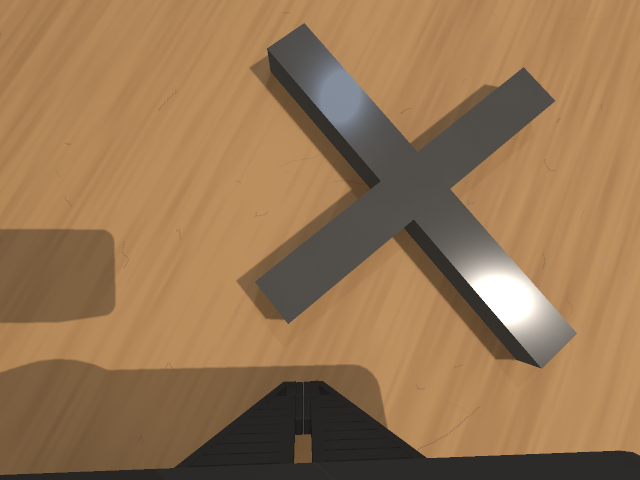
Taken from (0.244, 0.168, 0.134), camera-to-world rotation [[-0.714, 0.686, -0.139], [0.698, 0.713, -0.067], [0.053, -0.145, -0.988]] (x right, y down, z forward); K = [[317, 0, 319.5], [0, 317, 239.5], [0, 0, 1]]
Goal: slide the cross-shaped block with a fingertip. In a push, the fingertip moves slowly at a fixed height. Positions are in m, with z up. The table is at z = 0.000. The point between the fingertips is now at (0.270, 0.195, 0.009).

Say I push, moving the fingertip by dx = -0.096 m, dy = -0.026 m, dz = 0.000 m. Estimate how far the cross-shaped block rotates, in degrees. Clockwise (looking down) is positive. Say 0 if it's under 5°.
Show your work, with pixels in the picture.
The push goes from (303, 388) to (425, 170).
In the picture, it goes mostly up.
The center of mass is at (409, 190).
The push's line passes through the center of mass.
Pushing up, through the center of mass, slides it with almost no turn.
Answer: 0

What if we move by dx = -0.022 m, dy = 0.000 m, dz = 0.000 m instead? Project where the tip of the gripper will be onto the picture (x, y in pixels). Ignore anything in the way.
(344, 345)
